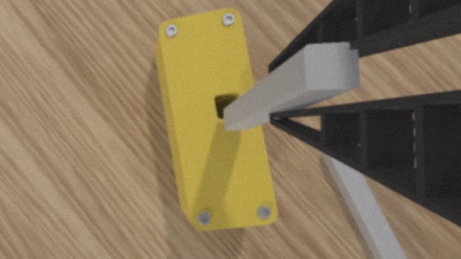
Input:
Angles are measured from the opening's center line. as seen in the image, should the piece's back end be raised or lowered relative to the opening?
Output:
it should be lowered.
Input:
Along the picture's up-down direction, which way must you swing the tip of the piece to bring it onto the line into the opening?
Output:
Upward
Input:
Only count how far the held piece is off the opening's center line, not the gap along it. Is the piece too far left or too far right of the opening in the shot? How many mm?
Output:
Right, 0.9 mm
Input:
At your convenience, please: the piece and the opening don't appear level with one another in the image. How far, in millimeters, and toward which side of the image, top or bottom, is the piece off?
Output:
Toward the bottom, 6.5 mm
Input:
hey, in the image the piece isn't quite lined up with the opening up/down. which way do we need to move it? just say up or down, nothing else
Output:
up
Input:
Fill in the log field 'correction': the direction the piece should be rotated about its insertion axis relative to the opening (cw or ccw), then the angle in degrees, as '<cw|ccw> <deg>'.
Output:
ccw 8
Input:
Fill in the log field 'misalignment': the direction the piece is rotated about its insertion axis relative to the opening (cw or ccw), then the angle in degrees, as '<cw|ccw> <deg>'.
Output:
cw 8
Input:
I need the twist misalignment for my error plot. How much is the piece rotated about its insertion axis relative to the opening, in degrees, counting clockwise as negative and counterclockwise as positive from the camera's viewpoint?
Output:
-8°
